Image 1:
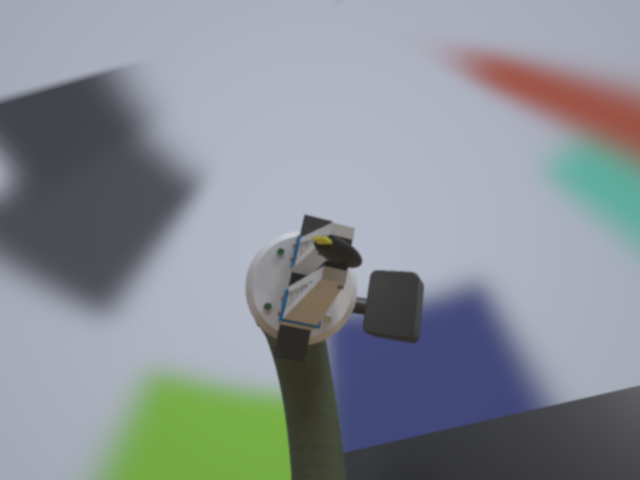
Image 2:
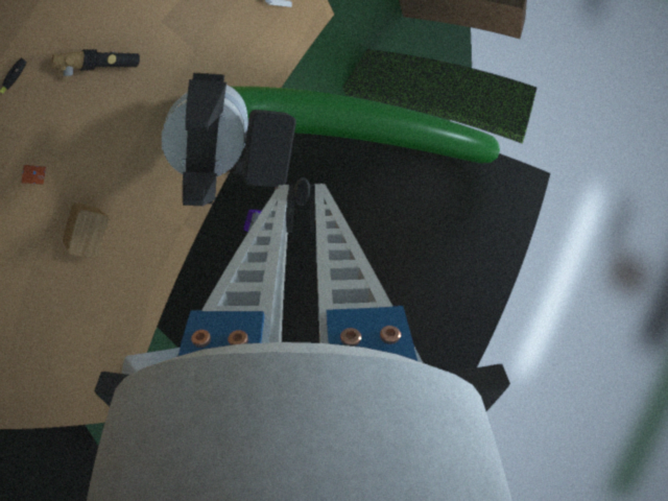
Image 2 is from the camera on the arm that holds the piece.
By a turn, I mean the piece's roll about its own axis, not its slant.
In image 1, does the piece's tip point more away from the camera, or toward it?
toward
